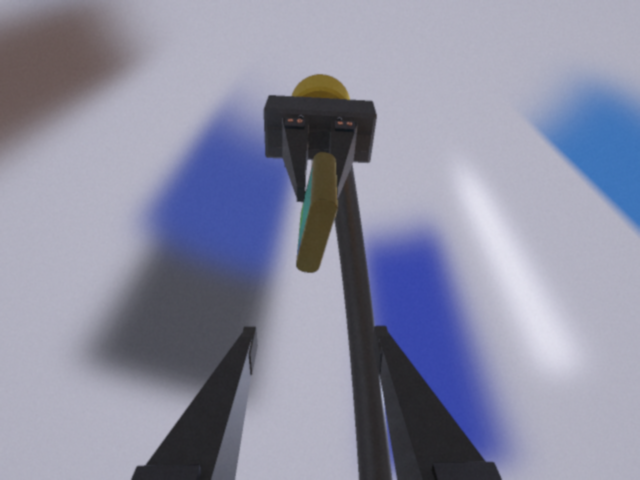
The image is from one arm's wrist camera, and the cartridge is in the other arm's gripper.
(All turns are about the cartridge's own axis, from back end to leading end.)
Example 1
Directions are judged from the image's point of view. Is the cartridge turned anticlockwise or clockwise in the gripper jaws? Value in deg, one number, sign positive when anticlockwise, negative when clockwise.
-9.9
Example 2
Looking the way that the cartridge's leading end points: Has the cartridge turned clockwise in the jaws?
no
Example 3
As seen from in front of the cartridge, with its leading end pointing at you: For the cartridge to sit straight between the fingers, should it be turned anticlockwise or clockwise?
anticlockwise
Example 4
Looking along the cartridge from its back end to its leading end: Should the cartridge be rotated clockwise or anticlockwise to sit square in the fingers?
clockwise
